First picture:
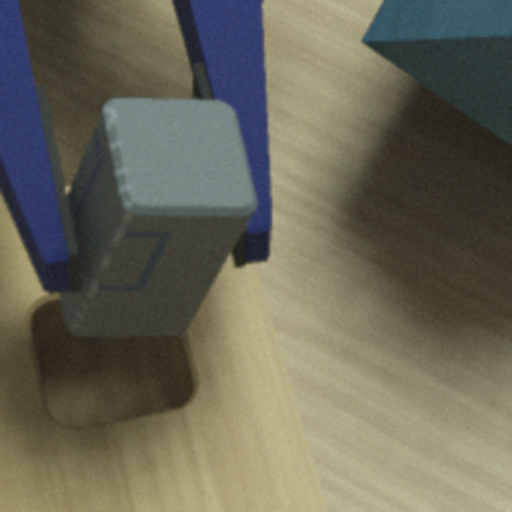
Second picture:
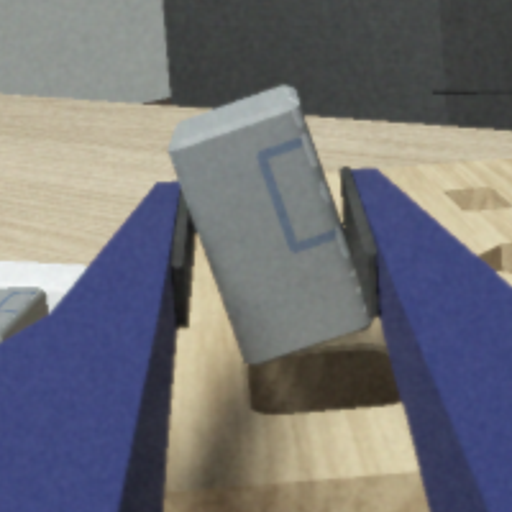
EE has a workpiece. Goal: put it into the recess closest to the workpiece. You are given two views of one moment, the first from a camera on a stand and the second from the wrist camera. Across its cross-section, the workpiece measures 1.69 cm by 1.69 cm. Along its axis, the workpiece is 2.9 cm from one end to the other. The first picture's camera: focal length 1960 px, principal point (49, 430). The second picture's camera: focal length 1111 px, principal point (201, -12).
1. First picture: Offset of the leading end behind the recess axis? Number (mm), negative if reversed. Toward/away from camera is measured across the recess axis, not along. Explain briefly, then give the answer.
The first picture: leading end at (117, 283), recess at (111, 351)
The second picture: leading end at (308, 326), recess at (323, 376)
Let g be the gap along the axis, d the offset away from the first picture's camera, and s the offset to the right in the first picture
s ≈ 0.7 mm
In the first picture it looks 8.9 mm out along the axis: 0.49 g + 0.87 d = 8.9
In the second picture it looks 6.1 mm out along the axis: 0.92 g - 0.38 d + 0.05 s = 6.1
Solving: g = 8.8 mm, d = 5.3 mm
Answer: 5.3
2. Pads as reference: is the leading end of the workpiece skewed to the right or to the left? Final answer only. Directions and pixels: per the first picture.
Left
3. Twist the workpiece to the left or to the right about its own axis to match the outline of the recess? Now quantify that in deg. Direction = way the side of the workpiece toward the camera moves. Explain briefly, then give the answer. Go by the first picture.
Across its leading end, its midline runs from (61, 284) to (172, 283)
Matched to the recess, that would run from (61, 286) to (172, 281)
So it's rolled about 3° to the left
Answer: 3° right
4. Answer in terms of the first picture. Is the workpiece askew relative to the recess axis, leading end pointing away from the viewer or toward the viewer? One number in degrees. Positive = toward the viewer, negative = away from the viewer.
3
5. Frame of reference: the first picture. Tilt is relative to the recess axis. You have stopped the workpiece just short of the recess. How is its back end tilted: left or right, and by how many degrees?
Right, 15°
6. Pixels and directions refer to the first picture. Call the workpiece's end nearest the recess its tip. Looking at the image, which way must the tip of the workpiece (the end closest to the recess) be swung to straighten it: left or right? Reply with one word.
right
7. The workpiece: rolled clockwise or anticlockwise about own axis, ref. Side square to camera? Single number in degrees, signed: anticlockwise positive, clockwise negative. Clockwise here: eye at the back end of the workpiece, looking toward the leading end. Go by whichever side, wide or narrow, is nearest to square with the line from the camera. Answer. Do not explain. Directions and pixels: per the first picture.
32
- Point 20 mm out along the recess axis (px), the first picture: (112, 273)
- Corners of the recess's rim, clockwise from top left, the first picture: (24, 302), (167, 276), (200, 402), (53, 430)
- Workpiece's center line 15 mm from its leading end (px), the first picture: (149, 219)
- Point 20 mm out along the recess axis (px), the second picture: (311, 226)
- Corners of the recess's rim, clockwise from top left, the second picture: (244, 354), (384, 342), (412, 401), (252, 415)
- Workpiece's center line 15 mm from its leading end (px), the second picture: (268, 215)
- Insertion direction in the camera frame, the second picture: [0.08, 1.00, 0.05]
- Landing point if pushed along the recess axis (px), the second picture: (313, 393)
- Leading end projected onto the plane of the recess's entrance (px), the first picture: (116, 317)
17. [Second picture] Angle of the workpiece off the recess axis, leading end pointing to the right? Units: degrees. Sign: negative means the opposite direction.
15
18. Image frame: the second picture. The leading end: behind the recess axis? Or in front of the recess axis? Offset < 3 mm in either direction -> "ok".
In front
